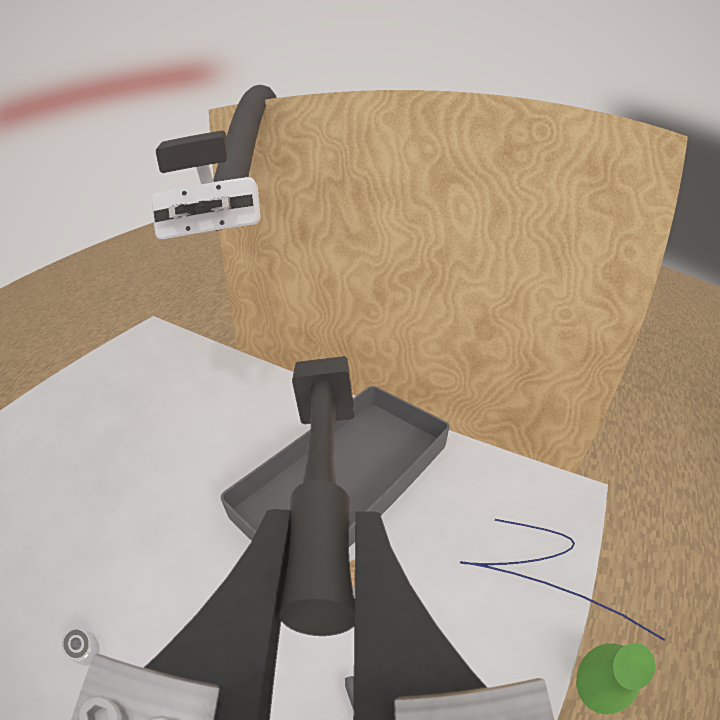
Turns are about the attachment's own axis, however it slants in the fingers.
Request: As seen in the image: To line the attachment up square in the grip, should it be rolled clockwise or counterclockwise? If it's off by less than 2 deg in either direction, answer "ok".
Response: Clockwise

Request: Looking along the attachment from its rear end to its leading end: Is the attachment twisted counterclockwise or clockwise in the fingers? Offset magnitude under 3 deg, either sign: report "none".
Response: Counterclockwise

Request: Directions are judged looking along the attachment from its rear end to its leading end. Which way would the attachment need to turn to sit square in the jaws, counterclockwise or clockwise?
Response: Clockwise

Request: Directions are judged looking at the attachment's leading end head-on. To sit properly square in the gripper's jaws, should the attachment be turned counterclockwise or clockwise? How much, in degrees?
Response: 6 deg counterclockwise
